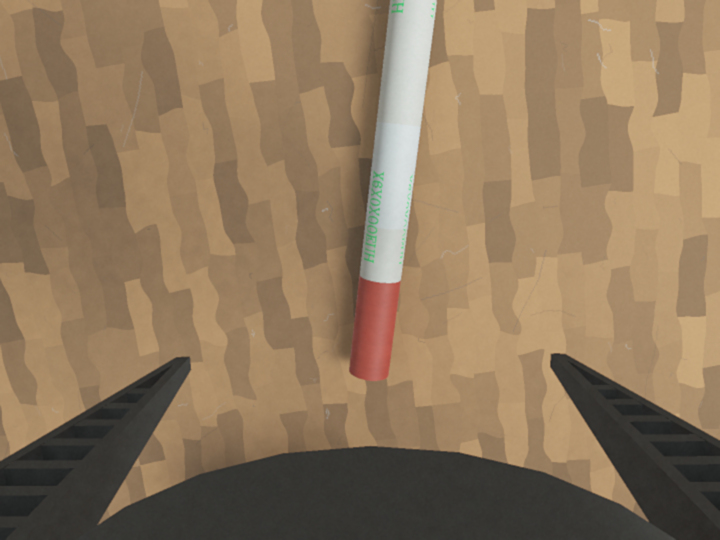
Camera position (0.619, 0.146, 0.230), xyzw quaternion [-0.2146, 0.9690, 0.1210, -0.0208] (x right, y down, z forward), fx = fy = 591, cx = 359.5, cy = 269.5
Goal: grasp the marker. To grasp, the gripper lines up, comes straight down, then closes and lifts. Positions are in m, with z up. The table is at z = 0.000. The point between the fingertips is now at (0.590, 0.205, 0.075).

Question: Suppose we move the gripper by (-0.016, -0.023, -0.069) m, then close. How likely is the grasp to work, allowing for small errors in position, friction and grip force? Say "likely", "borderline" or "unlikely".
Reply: likely

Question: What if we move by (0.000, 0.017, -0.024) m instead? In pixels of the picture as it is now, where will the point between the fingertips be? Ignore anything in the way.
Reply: (347, 376)
